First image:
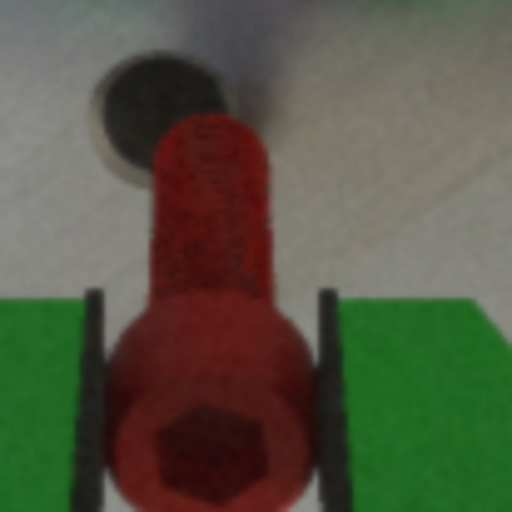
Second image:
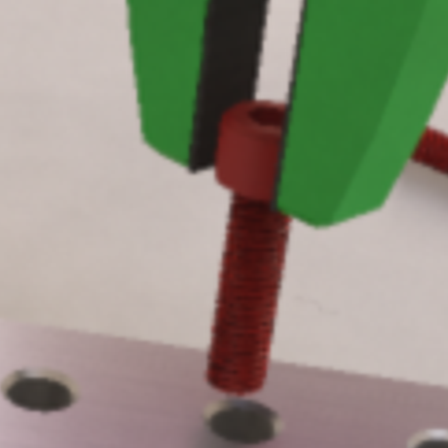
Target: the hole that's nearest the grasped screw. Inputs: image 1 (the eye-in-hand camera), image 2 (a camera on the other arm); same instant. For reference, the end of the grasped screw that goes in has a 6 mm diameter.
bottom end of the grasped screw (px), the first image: [211, 164]
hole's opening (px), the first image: [164, 122]
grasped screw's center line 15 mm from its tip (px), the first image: [211, 316]
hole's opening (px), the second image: [242, 420]
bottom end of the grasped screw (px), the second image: [234, 381]
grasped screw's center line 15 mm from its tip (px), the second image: [256, 238]
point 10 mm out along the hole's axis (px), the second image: [258, 331]
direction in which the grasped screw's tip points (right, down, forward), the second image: [-0.08, 0.80, 0.60]
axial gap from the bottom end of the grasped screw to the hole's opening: 2.8 mm
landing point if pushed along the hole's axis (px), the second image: [230, 406]
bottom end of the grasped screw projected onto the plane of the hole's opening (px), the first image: [214, 140]
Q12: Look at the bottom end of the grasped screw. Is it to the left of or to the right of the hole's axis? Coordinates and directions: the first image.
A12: right
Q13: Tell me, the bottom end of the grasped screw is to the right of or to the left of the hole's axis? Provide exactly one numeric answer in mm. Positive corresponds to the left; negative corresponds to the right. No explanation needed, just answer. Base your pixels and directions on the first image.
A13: -2.6
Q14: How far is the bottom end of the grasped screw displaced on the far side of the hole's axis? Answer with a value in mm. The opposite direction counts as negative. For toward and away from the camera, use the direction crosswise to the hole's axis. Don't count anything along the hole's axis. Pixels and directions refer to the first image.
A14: 0.6
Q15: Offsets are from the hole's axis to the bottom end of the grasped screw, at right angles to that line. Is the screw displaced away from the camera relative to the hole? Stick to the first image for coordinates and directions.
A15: Yes
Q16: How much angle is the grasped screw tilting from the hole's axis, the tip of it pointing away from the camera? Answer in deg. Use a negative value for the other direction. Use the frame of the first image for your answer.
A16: -2
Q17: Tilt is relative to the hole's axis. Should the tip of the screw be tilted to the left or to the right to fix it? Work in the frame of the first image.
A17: The tip should be tilted to the right.
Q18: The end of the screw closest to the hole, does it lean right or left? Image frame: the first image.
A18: It leans left.
